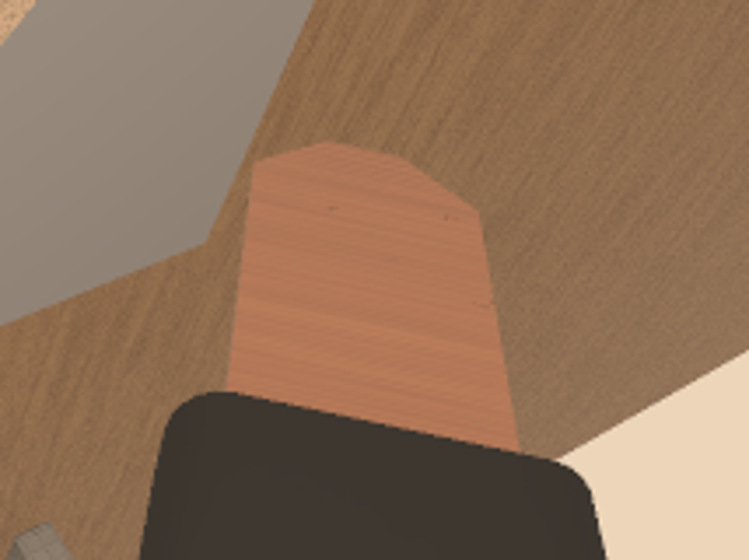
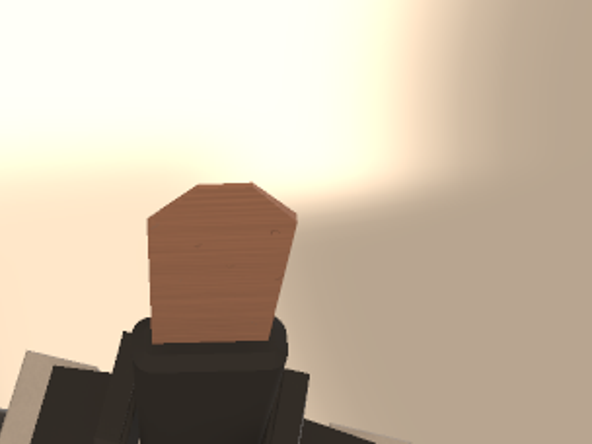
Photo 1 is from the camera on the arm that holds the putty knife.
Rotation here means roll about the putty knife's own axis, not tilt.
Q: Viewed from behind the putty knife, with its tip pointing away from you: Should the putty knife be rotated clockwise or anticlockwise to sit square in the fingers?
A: Anticlockwise
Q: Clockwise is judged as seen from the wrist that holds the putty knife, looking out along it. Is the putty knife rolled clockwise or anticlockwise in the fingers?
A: Clockwise
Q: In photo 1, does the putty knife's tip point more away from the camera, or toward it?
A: Away
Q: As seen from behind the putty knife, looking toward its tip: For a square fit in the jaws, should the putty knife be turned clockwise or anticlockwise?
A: Anticlockwise
